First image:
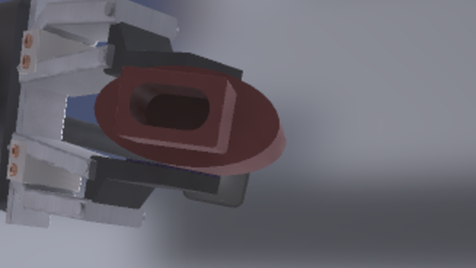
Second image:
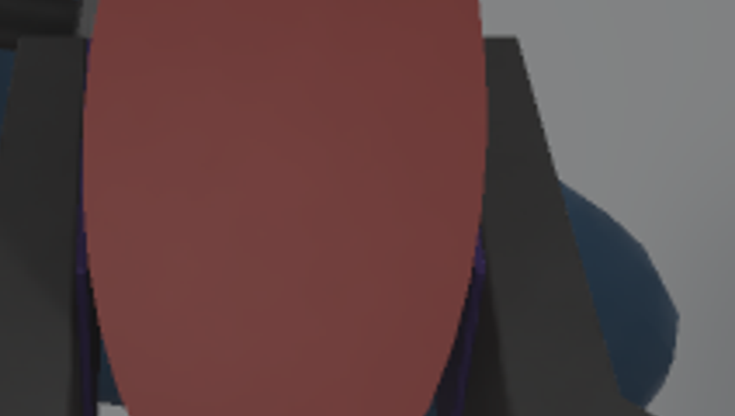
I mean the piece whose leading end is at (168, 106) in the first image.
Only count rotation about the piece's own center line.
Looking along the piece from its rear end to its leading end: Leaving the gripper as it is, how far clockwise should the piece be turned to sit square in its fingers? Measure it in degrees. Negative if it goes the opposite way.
-3

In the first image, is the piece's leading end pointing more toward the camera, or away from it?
Toward
